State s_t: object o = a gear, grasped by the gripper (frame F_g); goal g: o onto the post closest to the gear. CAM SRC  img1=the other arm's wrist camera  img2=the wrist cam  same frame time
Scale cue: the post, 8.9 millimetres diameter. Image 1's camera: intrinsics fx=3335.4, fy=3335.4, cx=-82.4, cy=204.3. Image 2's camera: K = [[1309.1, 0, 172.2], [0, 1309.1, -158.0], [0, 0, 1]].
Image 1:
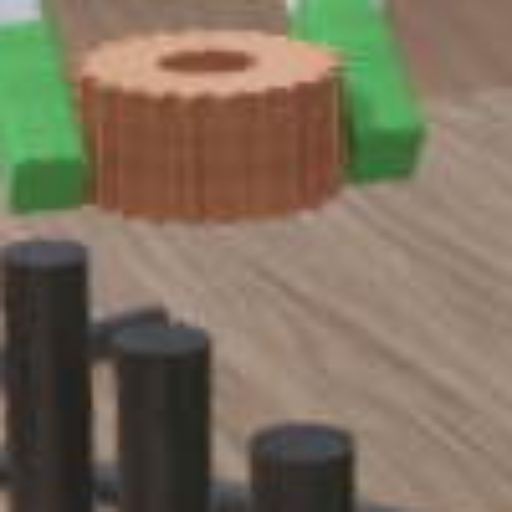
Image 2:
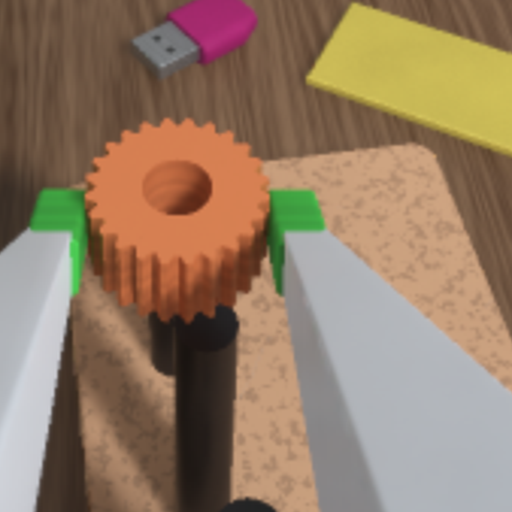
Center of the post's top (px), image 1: (162, 338)
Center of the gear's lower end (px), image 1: (209, 187)
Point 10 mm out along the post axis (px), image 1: (160, 232)
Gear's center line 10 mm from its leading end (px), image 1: (208, 79)
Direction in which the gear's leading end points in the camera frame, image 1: [0.04, 0.96, 0.28]
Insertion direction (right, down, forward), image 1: [0.04, 0.96, 0.28]
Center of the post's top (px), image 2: (206, 323)
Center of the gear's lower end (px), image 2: (177, 244)
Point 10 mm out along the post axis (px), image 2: (207, 278)
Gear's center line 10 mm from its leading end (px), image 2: (177, 195)
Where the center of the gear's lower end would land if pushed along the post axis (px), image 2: (177, 311)
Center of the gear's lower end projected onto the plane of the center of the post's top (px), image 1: (211, 340)

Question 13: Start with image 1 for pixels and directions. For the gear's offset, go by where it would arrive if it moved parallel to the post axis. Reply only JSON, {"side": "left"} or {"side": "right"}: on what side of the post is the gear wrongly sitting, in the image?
{"side": "right"}

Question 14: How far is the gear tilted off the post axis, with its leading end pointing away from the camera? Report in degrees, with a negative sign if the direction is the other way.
0

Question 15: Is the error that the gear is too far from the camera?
No

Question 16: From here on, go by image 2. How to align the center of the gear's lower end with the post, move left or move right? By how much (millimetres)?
Right, 4.2 mm

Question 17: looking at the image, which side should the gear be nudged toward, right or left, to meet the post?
right
